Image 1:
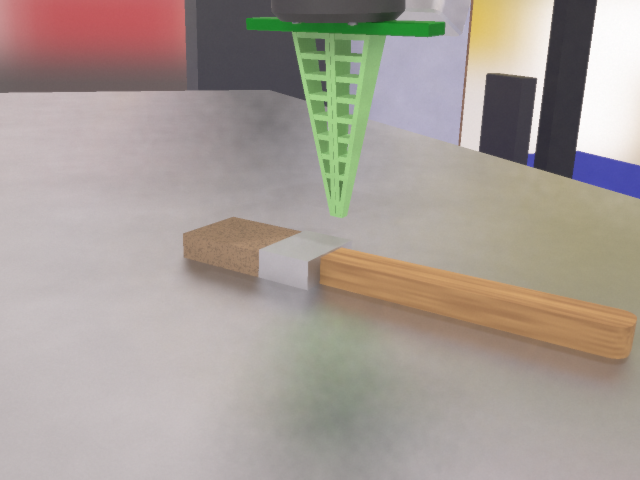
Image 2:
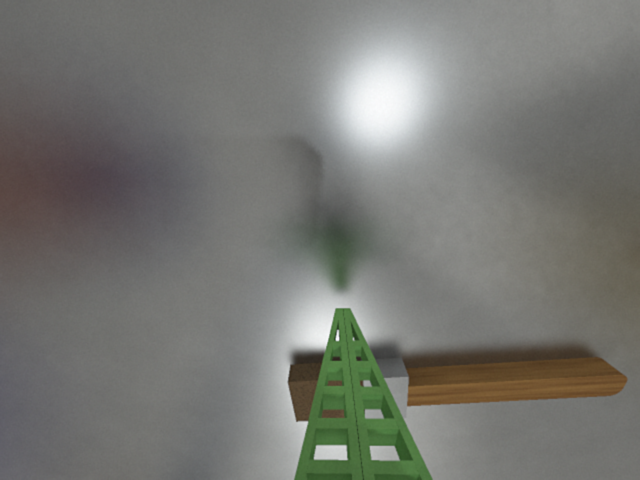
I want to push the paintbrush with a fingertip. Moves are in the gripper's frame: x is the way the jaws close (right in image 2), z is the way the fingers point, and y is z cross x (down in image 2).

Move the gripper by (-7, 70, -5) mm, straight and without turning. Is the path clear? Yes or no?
No

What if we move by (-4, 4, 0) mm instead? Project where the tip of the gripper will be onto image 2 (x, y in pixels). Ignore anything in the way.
(335, 317)

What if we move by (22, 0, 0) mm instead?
(383, 311)
